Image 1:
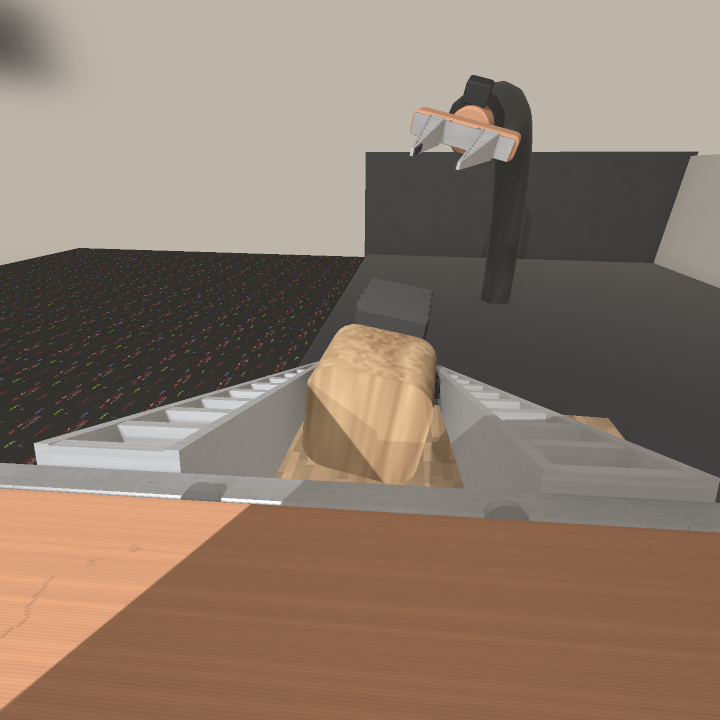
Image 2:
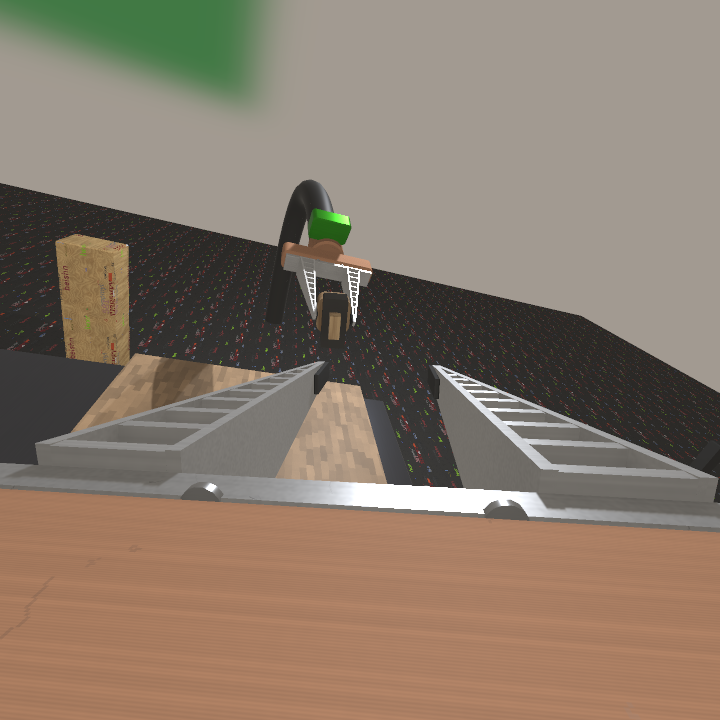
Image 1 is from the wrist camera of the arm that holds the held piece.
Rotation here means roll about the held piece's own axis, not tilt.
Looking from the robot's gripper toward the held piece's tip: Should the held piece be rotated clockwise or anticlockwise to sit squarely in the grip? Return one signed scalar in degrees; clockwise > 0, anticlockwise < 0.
-9
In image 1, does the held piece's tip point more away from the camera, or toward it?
Away
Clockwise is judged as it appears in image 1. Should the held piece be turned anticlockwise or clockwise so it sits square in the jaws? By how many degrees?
Anticlockwise, 9 degrees
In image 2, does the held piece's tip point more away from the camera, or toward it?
Toward
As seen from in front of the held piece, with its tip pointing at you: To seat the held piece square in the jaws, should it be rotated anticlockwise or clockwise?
Clockwise
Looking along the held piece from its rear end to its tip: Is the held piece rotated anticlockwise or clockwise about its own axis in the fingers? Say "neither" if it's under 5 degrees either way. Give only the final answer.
Clockwise
